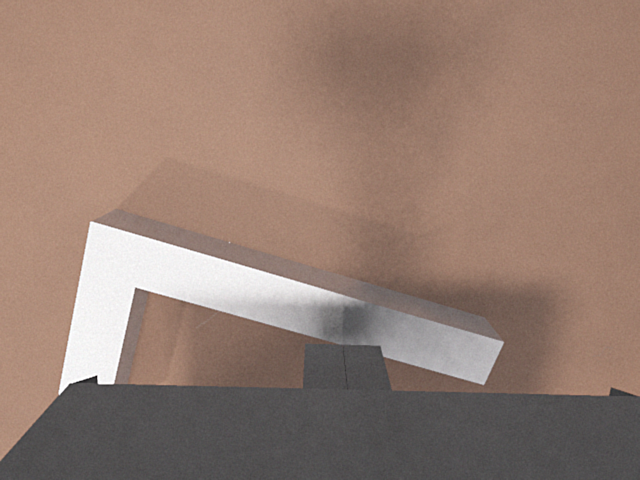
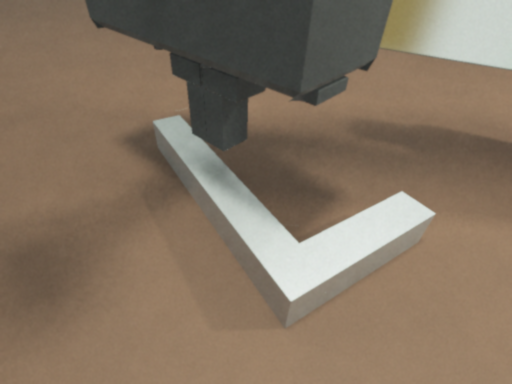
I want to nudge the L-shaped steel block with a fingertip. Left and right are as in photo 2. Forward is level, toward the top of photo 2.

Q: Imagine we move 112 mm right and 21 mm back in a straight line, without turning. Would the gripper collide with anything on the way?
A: No.
